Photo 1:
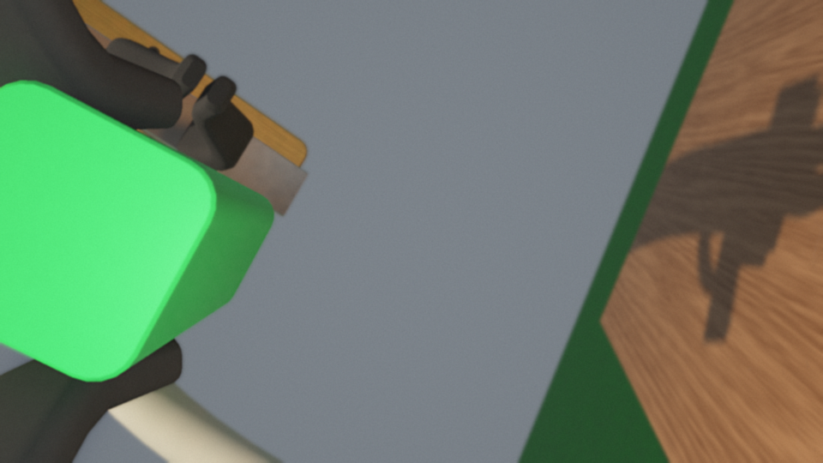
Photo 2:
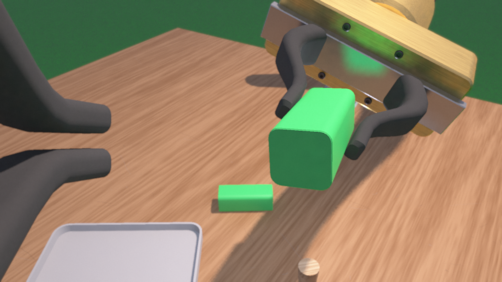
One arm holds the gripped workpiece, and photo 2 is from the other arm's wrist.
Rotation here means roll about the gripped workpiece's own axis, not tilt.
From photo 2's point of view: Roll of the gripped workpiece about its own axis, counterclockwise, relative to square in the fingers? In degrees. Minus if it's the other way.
28
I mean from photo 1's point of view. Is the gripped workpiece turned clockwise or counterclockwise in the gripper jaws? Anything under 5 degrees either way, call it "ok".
clockwise
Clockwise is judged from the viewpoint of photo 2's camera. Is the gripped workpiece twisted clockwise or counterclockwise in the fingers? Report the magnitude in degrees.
counterclockwise, 28 degrees
